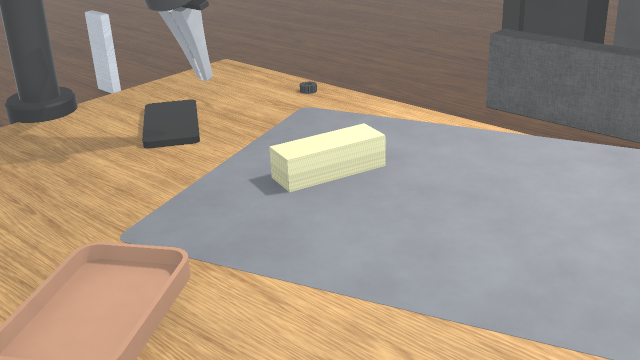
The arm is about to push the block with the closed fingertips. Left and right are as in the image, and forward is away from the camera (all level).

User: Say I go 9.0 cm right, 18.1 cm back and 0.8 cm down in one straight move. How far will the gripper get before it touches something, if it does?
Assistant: All the way
